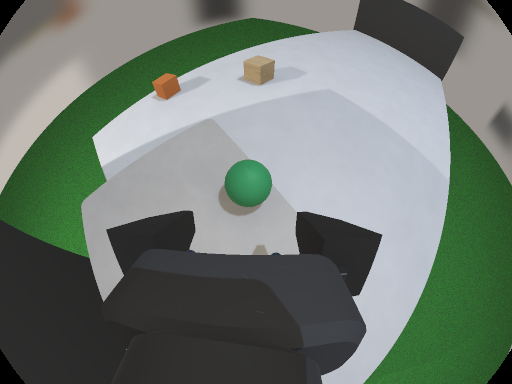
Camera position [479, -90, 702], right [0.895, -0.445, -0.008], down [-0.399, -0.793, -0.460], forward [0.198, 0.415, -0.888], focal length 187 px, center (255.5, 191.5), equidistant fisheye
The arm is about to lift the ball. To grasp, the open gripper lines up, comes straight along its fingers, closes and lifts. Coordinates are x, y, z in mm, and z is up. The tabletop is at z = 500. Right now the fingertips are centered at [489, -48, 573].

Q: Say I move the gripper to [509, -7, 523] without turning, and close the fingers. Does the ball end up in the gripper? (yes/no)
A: yes

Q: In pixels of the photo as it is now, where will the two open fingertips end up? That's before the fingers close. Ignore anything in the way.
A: [213, 195] and [283, 195]

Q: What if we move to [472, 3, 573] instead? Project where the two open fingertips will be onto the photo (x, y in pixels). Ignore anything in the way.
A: [161, 179] and [245, 178]

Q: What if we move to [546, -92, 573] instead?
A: [290, 239] and [378, 233]

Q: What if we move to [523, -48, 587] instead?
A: [232, 194] and [337, 194]

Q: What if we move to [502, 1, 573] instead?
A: [191, 166] and [278, 165]

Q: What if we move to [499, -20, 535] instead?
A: [206, 205] and [282, 206]

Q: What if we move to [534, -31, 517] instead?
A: [243, 206] and [312, 206]

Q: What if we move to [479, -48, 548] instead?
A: [192, 234] and [280, 236]

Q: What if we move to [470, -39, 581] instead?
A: [165, 216] and [267, 219]
